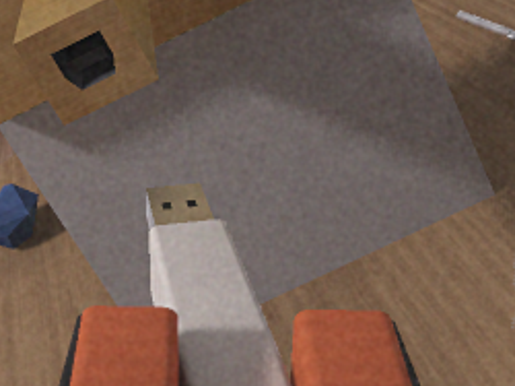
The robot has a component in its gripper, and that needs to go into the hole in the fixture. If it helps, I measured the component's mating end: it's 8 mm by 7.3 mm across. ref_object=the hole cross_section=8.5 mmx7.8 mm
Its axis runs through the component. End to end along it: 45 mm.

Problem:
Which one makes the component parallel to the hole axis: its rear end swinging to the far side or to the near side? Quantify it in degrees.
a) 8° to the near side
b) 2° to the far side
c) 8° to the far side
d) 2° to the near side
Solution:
c
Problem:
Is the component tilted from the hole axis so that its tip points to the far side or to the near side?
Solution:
Far side
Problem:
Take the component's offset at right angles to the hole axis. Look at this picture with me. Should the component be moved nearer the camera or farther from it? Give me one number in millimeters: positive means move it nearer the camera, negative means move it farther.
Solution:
+17.7 mm
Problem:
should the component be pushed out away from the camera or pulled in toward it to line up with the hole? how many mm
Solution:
pulled in toward the camera, 17.7 mm
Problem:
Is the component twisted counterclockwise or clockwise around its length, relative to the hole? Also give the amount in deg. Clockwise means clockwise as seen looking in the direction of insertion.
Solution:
Clockwise, 26°
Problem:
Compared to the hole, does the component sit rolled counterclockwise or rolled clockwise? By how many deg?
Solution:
Clockwise, 26°
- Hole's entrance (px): [86, 62]
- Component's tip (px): [173, 207]
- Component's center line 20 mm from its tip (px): [199, 293]
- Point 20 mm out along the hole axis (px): [83, 133]
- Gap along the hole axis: 13.4 mm
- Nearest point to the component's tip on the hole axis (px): [85, 107]
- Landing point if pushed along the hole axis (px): [166, 154]
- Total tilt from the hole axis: 9°
